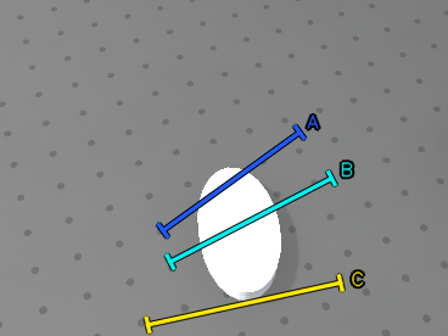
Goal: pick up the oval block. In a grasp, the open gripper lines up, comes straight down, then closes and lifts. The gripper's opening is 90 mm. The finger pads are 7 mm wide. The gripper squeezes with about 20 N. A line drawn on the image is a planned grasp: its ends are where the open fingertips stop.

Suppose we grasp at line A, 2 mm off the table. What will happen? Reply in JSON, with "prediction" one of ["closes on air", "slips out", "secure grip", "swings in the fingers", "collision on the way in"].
{"prediction": "slips out"}
